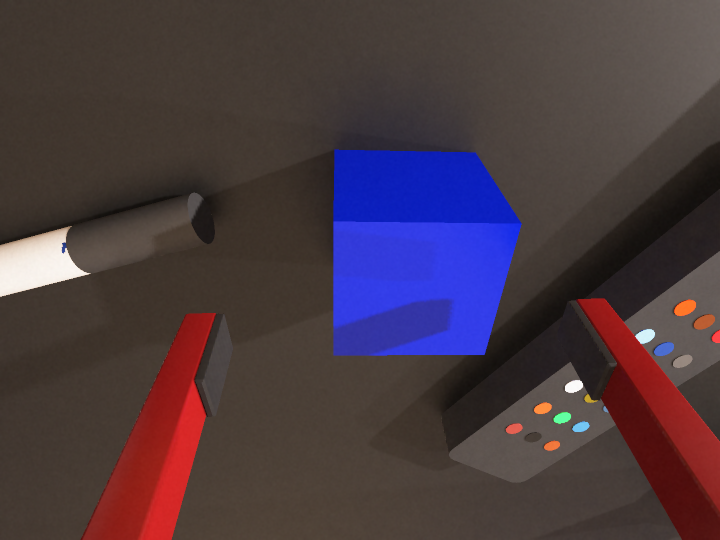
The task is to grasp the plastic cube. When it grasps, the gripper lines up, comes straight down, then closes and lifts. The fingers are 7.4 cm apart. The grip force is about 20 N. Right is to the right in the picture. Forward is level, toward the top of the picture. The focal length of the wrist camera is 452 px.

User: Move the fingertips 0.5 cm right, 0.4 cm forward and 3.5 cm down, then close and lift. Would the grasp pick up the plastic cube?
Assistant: Yes

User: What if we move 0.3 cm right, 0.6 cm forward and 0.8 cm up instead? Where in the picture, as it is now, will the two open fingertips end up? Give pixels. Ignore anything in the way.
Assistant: [231, 336] and [599, 321]
